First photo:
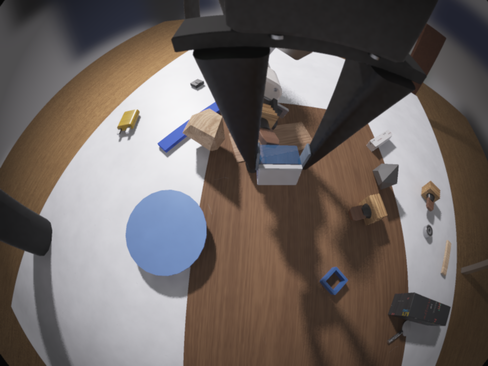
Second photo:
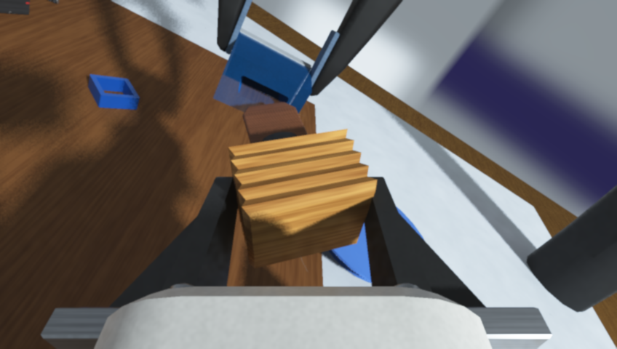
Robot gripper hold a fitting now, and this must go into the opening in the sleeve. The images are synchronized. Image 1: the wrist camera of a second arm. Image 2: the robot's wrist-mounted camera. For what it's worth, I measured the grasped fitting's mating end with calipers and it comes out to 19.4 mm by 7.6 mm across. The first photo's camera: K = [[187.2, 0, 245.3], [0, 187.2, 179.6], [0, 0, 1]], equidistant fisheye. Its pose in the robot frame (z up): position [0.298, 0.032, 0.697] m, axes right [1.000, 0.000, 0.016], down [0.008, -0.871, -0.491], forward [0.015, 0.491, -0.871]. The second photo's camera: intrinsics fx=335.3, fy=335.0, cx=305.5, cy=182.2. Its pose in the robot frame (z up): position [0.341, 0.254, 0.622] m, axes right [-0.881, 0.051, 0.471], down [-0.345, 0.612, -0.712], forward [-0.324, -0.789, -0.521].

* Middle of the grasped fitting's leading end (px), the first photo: (271, 145)
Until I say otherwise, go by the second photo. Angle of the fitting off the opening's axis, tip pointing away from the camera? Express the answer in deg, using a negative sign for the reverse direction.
-3
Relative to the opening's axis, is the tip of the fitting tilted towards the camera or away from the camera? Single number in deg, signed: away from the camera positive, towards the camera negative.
-3
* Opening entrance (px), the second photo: (262, 95)
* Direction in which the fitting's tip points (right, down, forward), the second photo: [-0.29, -0.74, 0.61]
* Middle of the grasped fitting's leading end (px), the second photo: (266, 110)
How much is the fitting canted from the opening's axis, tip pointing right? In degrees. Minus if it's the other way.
-18
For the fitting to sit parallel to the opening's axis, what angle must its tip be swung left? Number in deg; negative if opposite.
-18
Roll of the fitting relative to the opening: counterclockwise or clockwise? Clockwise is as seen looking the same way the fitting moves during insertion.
Counterclockwise
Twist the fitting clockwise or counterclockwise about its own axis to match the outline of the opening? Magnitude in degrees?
Clockwise, 26°
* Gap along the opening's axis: 9.8 mm
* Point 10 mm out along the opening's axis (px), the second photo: (259, 108)
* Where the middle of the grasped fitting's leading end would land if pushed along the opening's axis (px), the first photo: (272, 153)
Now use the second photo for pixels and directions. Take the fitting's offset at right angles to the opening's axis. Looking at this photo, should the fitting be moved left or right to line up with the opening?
It should be moved left.
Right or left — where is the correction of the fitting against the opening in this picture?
Left
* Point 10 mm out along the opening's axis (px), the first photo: (274, 145)
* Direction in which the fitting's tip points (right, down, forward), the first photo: [0.32, 0.79, -0.52]
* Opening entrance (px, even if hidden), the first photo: (275, 154)
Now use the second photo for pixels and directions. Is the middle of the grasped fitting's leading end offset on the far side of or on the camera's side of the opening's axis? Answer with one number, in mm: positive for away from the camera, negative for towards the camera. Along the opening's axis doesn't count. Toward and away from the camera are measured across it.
0.2
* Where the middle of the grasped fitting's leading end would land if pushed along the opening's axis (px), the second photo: (268, 97)
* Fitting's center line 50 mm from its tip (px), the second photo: (306, 218)
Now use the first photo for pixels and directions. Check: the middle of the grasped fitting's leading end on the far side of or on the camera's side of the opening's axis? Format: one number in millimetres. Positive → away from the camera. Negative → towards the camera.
-1.1
